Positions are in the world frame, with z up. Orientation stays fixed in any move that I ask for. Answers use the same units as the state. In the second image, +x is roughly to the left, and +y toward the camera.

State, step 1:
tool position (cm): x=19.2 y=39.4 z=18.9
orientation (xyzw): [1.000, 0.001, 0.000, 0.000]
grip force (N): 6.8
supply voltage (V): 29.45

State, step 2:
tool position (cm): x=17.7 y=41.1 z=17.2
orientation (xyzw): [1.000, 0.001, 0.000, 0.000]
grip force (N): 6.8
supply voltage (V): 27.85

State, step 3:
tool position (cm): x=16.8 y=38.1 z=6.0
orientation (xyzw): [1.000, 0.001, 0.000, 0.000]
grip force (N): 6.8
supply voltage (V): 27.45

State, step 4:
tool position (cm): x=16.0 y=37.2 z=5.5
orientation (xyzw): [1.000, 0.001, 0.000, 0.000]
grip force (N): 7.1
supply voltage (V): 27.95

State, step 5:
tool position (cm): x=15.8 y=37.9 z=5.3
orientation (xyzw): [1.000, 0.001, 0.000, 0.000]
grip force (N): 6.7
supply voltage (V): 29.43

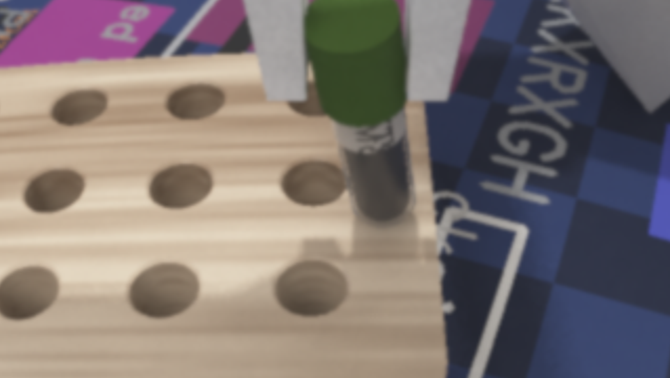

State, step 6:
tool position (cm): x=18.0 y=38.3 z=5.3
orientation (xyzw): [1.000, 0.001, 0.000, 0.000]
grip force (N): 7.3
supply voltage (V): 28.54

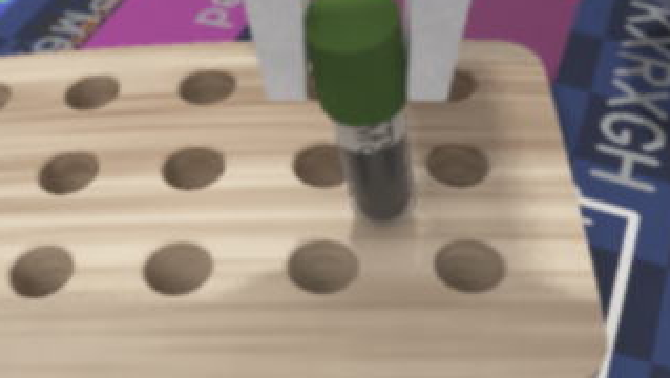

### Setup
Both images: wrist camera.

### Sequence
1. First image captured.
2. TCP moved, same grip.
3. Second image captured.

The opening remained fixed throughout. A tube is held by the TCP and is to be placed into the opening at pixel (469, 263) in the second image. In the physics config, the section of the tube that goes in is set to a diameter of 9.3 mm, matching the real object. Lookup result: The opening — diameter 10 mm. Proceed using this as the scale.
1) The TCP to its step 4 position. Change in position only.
x=-2.0 y=-1.1 z=0.2
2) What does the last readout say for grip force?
7.3 N
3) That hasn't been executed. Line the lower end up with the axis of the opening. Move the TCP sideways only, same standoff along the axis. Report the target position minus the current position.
x=-1.2 y=0.9 z=0.0
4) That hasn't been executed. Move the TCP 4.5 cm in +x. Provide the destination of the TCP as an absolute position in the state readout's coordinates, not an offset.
x=22.5 y=38.3 z=5.3
